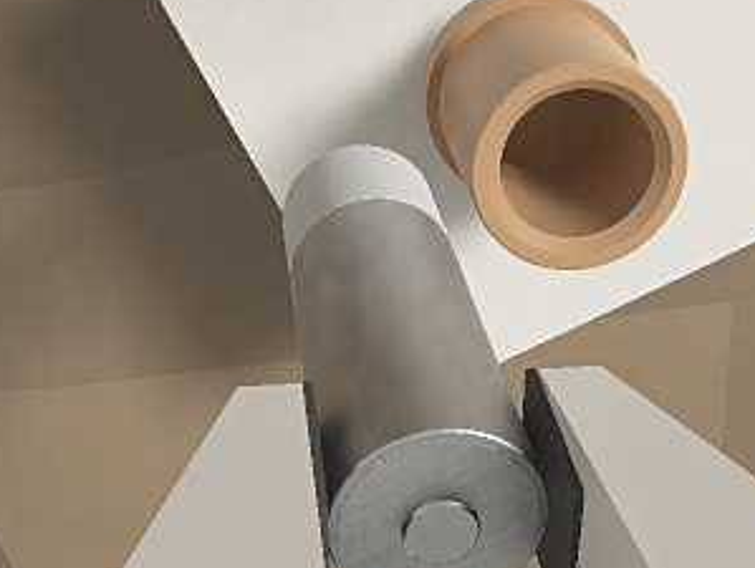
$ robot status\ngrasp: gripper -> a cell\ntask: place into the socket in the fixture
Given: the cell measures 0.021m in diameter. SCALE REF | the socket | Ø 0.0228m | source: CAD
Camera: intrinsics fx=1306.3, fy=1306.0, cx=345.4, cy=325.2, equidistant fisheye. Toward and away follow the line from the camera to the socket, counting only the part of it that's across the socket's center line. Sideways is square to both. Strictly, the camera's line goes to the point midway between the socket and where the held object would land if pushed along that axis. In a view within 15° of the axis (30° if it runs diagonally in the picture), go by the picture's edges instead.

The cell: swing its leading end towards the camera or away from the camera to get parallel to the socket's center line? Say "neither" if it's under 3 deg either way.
neither
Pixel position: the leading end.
[358, 214]
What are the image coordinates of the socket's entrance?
[581, 170]
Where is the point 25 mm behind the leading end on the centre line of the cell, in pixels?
[380, 298]
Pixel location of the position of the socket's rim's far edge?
[606, 236]
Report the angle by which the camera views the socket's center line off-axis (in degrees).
26
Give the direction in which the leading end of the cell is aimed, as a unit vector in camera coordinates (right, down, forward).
[-0.10, -0.48, 0.87]
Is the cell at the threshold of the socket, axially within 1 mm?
Yes
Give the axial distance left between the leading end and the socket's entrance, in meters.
0.0003
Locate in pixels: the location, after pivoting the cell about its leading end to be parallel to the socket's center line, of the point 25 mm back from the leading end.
[376, 298]
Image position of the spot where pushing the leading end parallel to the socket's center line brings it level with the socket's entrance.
[357, 213]
